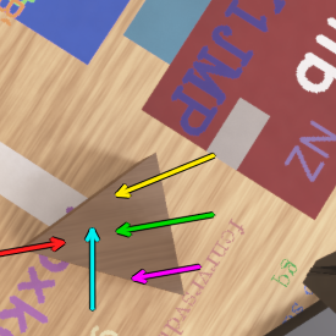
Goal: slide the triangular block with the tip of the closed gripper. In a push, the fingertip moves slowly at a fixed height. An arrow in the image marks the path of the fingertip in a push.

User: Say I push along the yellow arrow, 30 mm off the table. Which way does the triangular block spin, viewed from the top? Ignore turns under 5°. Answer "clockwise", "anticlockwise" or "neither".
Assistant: anticlockwise
